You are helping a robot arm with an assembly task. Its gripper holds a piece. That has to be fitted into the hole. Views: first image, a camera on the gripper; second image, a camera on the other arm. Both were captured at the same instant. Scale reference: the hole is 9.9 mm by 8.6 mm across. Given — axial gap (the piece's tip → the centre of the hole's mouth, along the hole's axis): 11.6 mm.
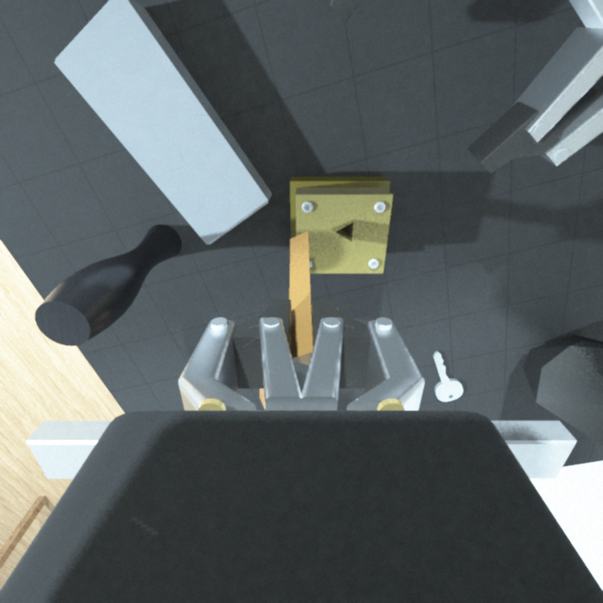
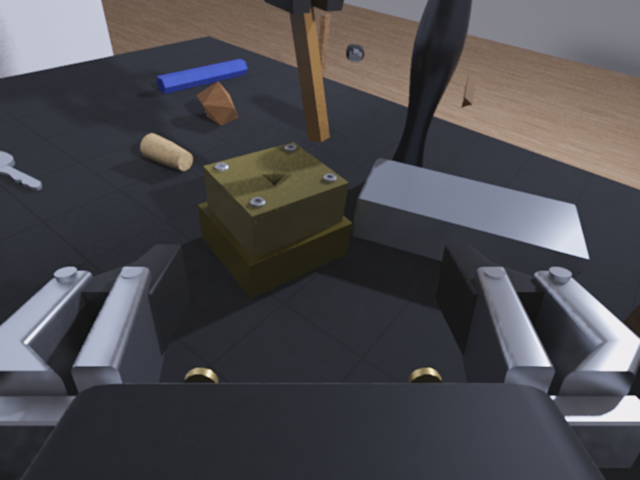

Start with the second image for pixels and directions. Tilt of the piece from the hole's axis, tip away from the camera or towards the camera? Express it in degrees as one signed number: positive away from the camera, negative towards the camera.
-17
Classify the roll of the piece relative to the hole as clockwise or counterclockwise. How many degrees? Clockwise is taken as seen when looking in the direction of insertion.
0°
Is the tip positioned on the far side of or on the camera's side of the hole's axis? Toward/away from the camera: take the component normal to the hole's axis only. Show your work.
The second image: tip at [319, 139], hole at [273, 178]
The first image: tip at [301, 238], hole at [346, 232]
Let g be the gap along the axis, d the offset away from the second image's camera, and s the offset to the right in the second image
s ≈ 17.6 mm
In the second image it looks 16.1 mm out along the axis: 0.85 g + 0.53 d - 0.03 s = 16.1
In the first image it looks -19.5 mm across the axis (right is positive): -0.89 d - 0.45 s = -19.5
Solving: g = 11.4 mm, d = 13.0 mm
=> Far side
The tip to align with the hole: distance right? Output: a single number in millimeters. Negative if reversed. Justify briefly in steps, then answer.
Tip at [319, 139], hole at [273, 178]
Gap along the axis ≈ 11.6 mm
Pushed straight in, it lands at [317, 164]
Its miss has a component of 42.5 px right
Scale that way ≈ 2.41 px/mm
Offset = 42.5 / 2.41 = 17.6 mm
=> -17.6
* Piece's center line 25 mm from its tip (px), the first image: [302, 277]
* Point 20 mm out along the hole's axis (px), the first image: [352, 245]
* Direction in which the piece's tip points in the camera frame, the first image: [-0.01, -0.75, 0.66]
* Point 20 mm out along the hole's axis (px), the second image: [274, 131]
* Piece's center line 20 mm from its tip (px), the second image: [312, 88]
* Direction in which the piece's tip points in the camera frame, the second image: [0.14, 0.90, 0.42]
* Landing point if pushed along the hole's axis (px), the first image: [301, 231]
